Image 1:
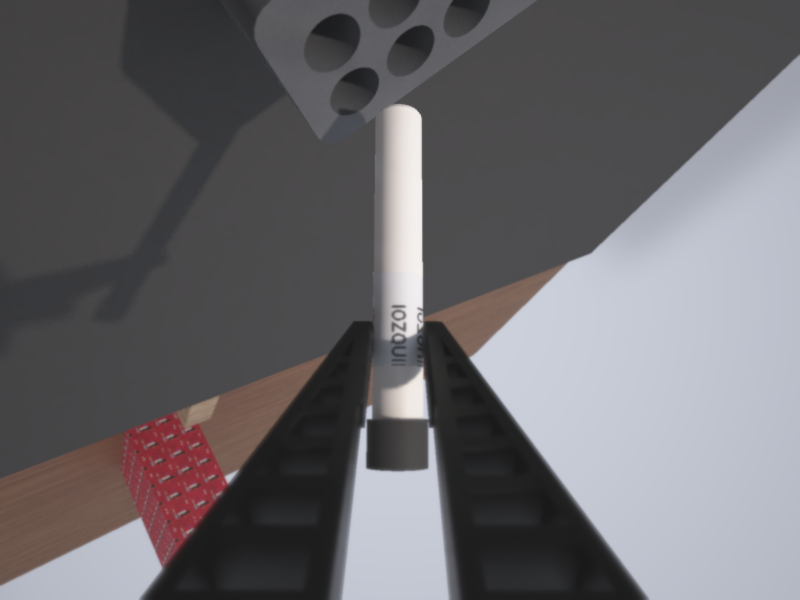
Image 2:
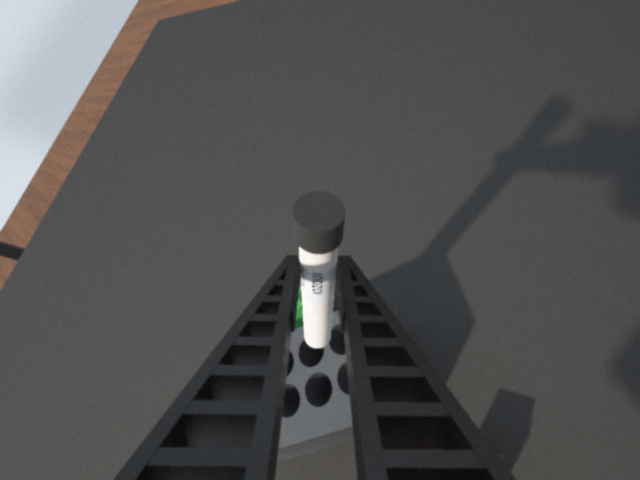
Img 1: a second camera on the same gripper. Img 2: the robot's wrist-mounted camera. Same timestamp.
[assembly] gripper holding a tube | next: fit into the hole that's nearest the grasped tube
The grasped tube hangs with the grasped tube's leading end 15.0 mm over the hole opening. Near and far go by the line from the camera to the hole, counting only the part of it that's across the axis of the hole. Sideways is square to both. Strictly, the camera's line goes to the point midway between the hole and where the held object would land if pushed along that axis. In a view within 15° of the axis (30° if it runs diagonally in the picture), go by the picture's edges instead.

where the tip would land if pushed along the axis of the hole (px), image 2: (332, 341)
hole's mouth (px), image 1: (354, 92)

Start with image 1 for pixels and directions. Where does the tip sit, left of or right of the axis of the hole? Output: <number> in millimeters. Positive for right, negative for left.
5.7

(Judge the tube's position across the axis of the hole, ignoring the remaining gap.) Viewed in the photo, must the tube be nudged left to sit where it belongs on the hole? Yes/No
Yes
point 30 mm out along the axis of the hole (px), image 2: (310, 327)
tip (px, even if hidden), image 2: (317, 336)
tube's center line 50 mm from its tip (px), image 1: (397, 283)

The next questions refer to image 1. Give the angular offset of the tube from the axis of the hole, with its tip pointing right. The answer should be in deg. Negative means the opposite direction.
34

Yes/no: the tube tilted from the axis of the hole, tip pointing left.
no
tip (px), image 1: (398, 115)
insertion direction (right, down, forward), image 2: [0.54, 0.37, 0.76]
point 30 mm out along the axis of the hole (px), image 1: (409, 162)
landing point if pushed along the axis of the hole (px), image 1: (371, 82)
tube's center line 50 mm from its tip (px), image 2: (318, 288)
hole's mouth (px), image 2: (342, 338)
